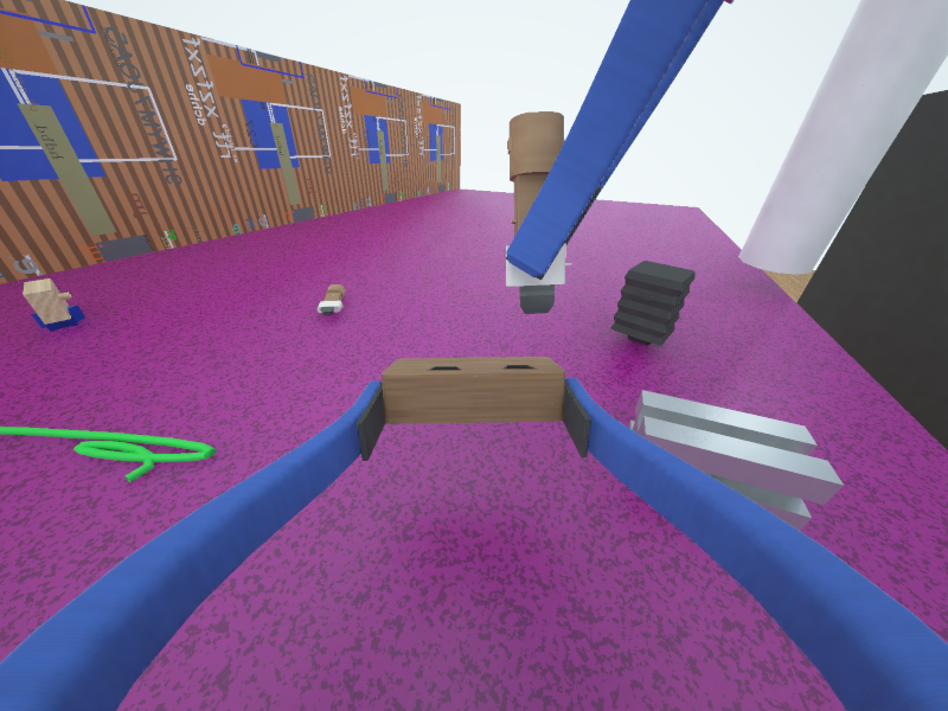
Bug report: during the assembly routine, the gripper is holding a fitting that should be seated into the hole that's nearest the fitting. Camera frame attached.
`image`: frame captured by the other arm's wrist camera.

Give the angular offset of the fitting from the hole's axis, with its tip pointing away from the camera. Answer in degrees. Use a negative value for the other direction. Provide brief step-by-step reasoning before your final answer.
If it were straight, the fitting would be seen about 86° from end-on
It's seen about 82° from end-on
Its rear end leans 86 - 82 = 4° nearer to the camera, so its tip points further from the camera
So: 4
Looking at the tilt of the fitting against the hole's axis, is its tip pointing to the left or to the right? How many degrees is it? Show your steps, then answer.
Tip at [535, 312]
50 mm back along its center line: [536, 127]
If it were straight, that would be at [538, 132]
The difference has a component of 3.3 px to the left
At about 3.72 px/mm, that's 3.3 / 3.72 = 0.9 mm
Its rear end leans asin(0.9 / 50) = 1° that way, so its tip points to the right
So: Right, 1°
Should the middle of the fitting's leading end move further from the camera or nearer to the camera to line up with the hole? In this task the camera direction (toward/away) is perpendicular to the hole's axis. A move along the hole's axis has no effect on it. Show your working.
Tip at [535, 312], hole at [518, 367]
Gap along the axis ≈ 17.8 mm
Pushed straight in, it lands at [533, 369]
Its miss has a component of 1.9 px nearer to the camera
Scale that way ≈ 0.71 px/mm
Offset = 1.9 / 0.71 = 2.7 mm
So: Further
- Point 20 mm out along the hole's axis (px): [519, 305]
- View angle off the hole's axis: 77°
